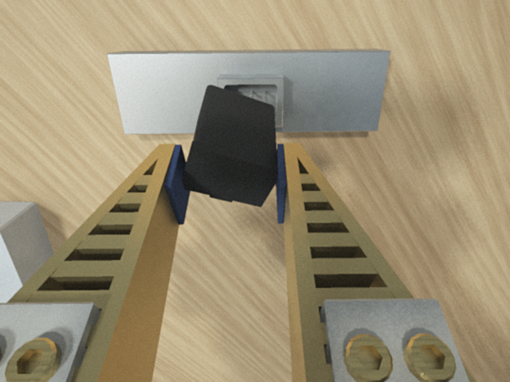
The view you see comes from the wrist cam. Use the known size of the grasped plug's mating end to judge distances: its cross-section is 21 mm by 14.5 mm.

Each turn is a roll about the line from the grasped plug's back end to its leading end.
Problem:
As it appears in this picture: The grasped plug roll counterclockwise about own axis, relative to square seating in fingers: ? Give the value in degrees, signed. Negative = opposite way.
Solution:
-21.4

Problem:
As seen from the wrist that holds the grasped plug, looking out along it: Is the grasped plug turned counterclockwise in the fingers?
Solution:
no
